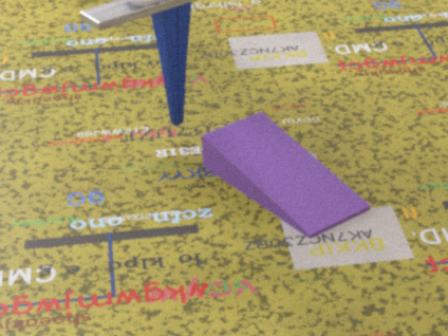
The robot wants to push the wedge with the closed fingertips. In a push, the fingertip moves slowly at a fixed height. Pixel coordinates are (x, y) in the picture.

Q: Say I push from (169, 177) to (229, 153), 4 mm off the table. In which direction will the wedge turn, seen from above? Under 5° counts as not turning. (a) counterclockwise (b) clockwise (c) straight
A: b
